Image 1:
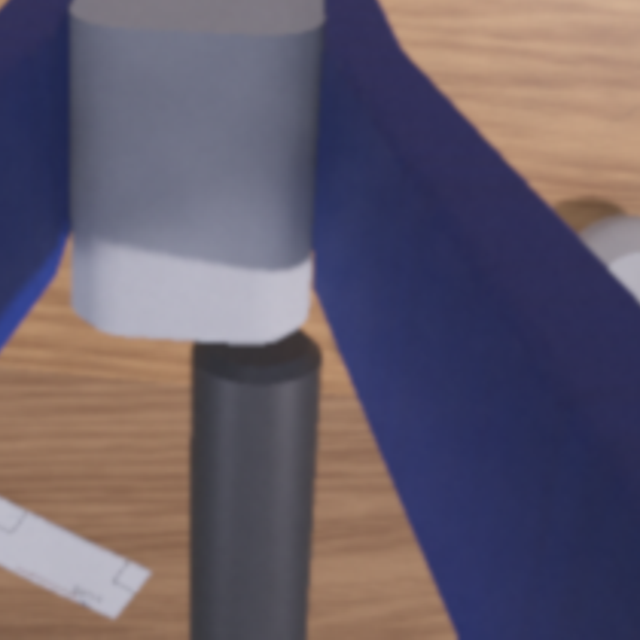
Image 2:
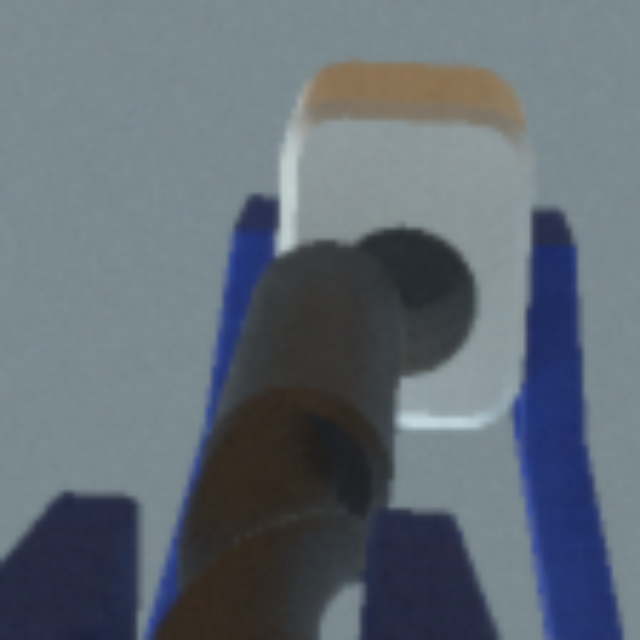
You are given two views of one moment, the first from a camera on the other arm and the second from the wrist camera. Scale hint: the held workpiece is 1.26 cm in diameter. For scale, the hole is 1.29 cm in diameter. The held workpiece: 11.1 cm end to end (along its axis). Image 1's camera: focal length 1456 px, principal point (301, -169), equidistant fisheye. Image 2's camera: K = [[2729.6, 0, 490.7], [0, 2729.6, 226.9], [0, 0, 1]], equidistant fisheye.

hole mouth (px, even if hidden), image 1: (193, 289)
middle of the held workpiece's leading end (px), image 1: (257, 340)
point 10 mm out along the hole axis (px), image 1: (192, 378)
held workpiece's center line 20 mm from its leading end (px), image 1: (251, 509)
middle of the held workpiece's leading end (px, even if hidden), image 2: (326, 312)
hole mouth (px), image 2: (401, 302)
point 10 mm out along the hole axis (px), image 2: (400, 327)
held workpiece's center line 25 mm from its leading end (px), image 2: (312, 388)
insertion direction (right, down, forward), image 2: [-0.02, -0.17, 0.98]
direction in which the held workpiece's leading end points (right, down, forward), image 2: [-0.02, -0.19, 0.98]
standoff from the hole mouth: 5 mm
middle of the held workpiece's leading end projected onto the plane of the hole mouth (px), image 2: (328, 299)
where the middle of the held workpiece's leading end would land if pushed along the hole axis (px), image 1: (259, 292)
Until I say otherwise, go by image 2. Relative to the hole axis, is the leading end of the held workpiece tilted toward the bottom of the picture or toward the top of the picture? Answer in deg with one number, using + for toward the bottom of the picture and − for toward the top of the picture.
-1
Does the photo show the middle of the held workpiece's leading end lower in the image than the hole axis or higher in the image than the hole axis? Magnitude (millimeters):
0 mm
